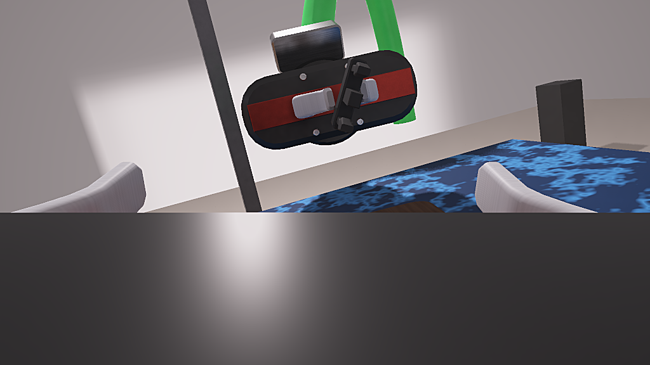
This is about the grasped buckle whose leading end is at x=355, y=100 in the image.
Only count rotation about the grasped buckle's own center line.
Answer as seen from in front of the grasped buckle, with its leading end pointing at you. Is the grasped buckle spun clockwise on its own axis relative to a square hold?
yes

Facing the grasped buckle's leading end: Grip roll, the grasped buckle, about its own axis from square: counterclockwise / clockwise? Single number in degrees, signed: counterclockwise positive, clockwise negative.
-28

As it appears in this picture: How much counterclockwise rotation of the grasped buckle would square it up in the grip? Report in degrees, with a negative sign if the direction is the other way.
+28
